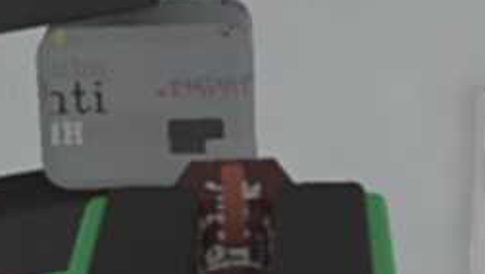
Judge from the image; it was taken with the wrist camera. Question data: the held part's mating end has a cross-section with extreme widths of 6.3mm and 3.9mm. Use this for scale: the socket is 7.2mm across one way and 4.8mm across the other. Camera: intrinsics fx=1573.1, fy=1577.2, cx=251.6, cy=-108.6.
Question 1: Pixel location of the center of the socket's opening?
[196, 136]

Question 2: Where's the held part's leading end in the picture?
[232, 152]

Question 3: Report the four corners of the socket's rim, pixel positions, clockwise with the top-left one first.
[167, 119], [223, 117], [224, 153], [168, 155]

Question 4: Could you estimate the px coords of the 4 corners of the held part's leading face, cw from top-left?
[205, 139], [257, 136], [258, 165], [207, 167]

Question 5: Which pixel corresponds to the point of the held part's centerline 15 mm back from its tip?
[234, 210]

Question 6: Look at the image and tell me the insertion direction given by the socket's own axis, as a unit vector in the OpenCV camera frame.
[0.01, -0.18, 0.98]

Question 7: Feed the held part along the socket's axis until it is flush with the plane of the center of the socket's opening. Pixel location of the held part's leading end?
[233, 134]

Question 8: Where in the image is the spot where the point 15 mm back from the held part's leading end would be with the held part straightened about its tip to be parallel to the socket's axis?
[229, 197]

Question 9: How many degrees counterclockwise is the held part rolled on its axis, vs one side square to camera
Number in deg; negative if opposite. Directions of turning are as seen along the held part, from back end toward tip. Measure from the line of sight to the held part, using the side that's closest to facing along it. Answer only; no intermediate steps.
0.3

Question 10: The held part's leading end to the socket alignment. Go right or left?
Left

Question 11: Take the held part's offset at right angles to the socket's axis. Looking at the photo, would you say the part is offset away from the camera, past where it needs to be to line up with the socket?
No

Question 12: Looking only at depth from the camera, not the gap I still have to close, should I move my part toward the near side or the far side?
Toward the far side.

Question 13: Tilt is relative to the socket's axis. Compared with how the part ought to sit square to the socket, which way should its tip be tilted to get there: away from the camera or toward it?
Away from the camera

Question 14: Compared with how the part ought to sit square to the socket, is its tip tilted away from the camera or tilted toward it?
Toward it

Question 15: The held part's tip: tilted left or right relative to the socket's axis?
Left

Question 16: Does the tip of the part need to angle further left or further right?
Further right
